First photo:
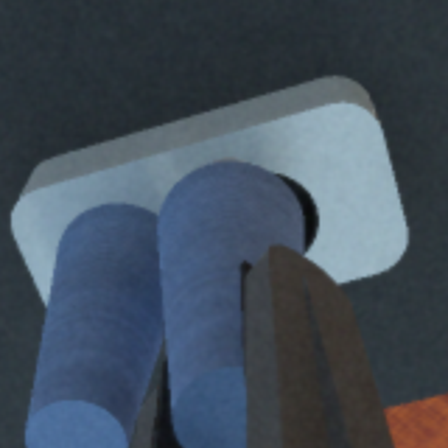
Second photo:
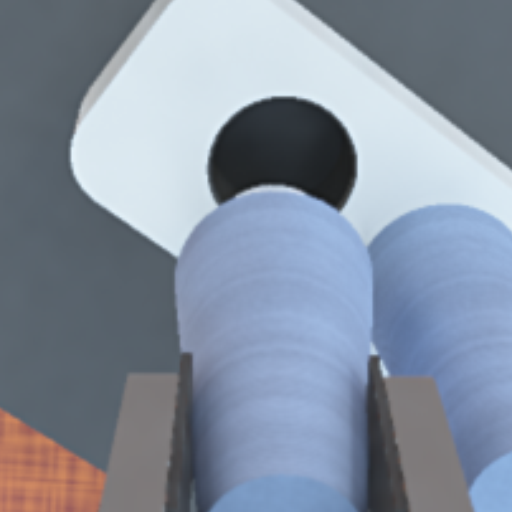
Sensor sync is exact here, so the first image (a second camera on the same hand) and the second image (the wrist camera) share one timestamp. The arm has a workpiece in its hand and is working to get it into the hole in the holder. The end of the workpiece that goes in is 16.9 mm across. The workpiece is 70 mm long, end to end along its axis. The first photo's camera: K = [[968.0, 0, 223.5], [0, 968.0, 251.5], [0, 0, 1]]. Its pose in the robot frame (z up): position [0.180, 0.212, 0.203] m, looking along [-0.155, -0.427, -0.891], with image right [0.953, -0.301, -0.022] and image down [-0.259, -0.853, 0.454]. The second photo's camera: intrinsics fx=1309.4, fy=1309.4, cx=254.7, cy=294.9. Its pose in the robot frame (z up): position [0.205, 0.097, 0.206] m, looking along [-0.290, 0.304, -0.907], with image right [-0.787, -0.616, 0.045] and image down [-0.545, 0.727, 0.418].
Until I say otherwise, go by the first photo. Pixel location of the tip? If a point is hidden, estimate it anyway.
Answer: (230, 200)

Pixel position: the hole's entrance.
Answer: (264, 222)

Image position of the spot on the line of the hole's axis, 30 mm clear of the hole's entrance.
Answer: (267, 301)

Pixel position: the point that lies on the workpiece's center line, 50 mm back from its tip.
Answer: (232, 337)

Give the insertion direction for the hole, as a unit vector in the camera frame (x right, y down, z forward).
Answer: [0.02, -0.45, 0.89]

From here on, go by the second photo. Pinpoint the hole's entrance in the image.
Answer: (282, 169)

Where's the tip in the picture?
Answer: (272, 242)

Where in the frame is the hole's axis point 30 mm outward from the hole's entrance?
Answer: (299, 255)

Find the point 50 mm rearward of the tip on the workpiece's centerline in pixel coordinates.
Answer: (279, 430)

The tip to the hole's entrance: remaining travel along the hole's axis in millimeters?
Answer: 4 mm

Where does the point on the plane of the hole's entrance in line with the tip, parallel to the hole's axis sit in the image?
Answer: (270, 230)

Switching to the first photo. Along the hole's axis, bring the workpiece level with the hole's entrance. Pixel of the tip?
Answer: (230, 191)

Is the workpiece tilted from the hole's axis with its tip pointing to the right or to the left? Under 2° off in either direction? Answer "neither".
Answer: neither

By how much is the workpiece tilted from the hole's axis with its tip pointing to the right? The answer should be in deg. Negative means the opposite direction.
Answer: -1.4

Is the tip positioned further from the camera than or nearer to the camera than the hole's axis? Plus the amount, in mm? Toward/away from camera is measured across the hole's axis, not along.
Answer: Nearer, 6 mm

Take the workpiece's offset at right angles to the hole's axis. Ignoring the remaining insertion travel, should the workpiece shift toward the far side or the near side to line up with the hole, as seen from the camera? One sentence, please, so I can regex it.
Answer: It should shift toward the far side.

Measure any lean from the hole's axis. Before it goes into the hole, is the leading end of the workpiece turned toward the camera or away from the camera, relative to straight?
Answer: away
